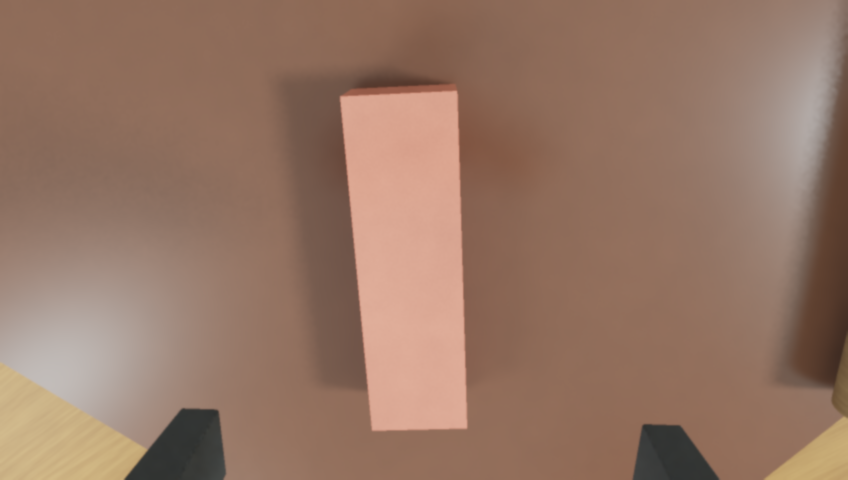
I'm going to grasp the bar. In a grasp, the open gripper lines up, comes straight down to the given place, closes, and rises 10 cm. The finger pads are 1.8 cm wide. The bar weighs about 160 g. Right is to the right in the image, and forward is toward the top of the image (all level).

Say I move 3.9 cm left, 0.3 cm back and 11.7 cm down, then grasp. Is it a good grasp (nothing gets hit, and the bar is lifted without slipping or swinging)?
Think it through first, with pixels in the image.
Open fingertips: (230, 262) and (453, 268)
Their height above the table: 1.6 cm
Way in: a finger hits the bar at (462, 259).
Answer: No.
